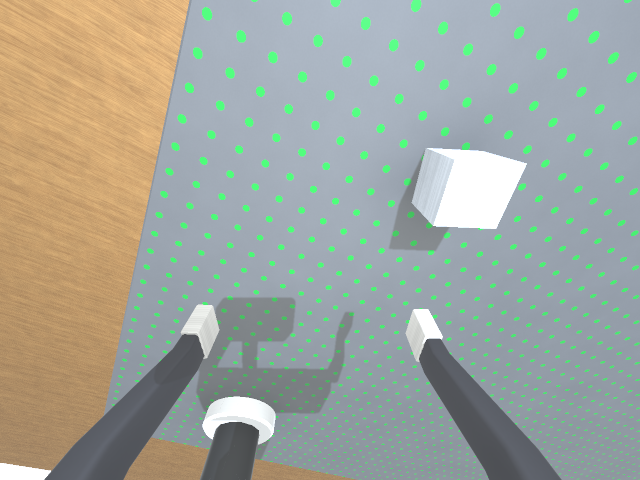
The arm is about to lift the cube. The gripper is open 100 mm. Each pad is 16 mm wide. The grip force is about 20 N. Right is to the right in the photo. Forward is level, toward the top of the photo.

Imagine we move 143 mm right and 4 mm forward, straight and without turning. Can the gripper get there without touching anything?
Yes.

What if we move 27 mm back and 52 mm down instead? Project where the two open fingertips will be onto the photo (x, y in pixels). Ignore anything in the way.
[249, 289] and [380, 292]

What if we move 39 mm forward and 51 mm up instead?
[106, 366] and [501, 372]
